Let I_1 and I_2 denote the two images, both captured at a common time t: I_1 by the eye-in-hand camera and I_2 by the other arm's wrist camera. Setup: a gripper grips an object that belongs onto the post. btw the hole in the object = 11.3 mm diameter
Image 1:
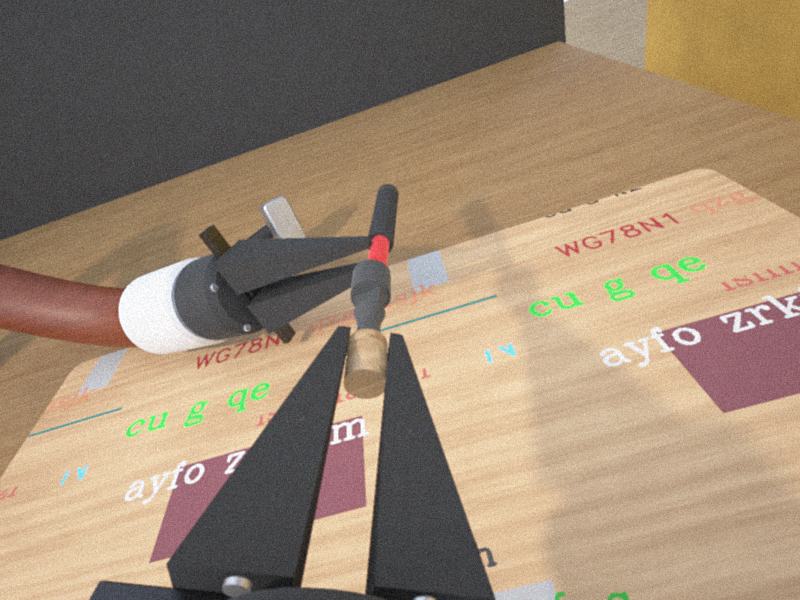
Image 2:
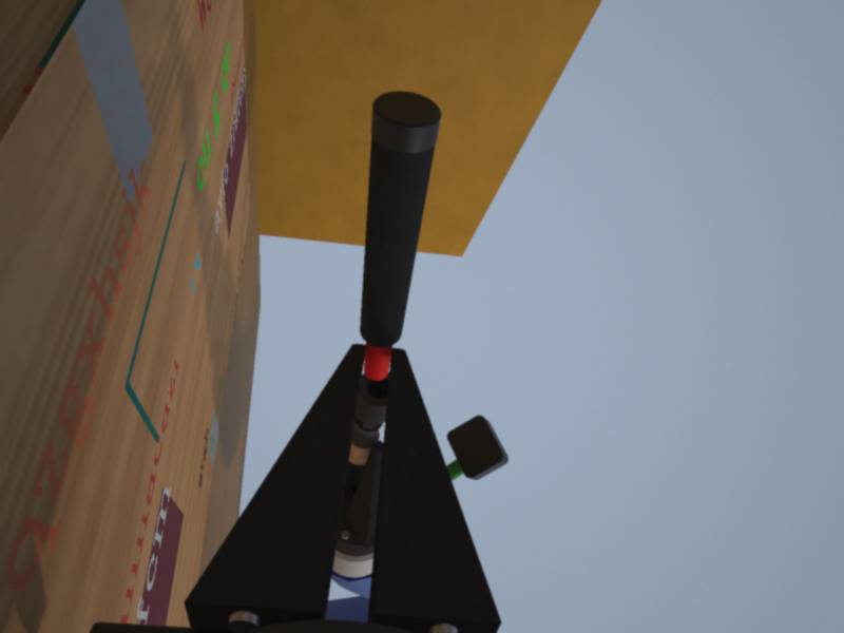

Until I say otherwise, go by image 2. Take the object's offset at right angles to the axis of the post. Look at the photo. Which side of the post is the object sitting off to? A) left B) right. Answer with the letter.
B
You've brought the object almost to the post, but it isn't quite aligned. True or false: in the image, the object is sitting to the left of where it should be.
False
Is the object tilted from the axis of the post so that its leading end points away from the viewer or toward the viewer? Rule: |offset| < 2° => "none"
none
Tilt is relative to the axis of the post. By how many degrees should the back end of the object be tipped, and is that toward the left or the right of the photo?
5°, toward the right.
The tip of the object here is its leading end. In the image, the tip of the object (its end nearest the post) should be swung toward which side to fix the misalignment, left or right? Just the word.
left
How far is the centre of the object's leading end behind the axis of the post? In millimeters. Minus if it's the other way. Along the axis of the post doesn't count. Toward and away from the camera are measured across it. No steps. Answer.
-0.5
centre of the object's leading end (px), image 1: [371, 274]
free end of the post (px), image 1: [376, 265]
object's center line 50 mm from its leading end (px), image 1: [367, 342]
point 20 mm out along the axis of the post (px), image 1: [373, 285]
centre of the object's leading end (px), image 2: [379, 386]
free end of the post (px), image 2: [376, 369]
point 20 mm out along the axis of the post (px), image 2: [373, 393]
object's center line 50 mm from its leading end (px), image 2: [364, 433]
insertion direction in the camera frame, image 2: [0.14, -0.63, -0.77]
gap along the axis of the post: 12.7 mm
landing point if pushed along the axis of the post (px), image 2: [381, 371]
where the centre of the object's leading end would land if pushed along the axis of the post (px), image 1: [373, 263]
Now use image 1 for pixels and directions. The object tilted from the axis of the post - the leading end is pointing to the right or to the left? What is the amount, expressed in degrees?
left, 3°
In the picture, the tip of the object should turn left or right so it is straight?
right
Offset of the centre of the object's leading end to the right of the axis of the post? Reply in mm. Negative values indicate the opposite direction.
-1.7
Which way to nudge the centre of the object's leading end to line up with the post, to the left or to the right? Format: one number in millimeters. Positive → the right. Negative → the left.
1.7
